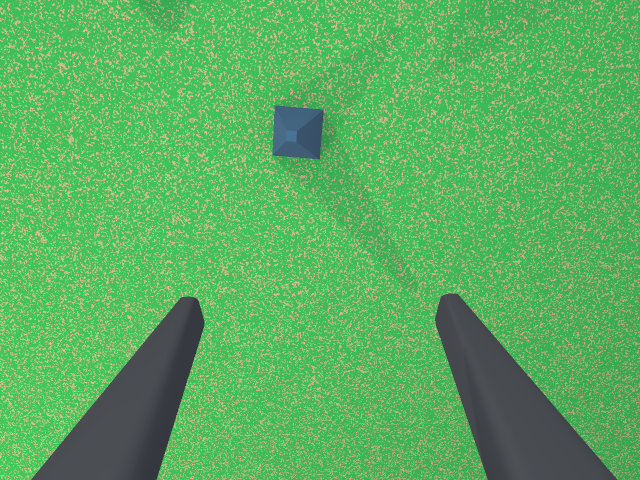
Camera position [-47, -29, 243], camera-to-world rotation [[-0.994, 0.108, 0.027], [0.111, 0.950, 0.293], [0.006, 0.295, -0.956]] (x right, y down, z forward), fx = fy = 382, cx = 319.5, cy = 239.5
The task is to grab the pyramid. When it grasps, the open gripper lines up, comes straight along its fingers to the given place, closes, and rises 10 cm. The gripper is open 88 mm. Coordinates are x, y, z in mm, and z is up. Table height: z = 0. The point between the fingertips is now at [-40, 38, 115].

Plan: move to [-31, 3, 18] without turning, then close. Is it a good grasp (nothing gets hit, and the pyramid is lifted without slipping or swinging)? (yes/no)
no

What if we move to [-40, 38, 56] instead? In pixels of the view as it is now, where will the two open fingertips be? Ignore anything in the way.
[234, 257] and [403, 255]

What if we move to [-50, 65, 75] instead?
[256, 319] and [434, 317]
